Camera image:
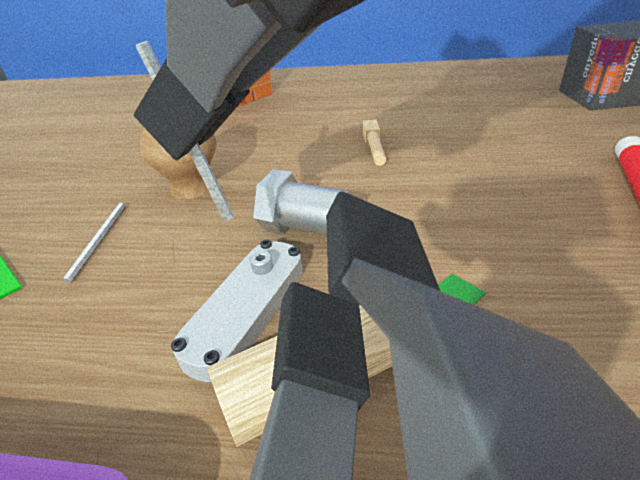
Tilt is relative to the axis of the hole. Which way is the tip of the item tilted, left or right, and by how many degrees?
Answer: Right, 11 degrees

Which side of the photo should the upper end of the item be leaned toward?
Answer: The right.

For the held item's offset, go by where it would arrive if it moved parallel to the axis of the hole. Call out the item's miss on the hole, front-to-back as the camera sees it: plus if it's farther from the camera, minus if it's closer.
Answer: -4.3 mm

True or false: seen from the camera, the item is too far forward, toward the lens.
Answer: True

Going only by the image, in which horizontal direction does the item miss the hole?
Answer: Leftward

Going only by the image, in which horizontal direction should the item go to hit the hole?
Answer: Rightward

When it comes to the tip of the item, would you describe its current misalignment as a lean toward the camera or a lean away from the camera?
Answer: Toward
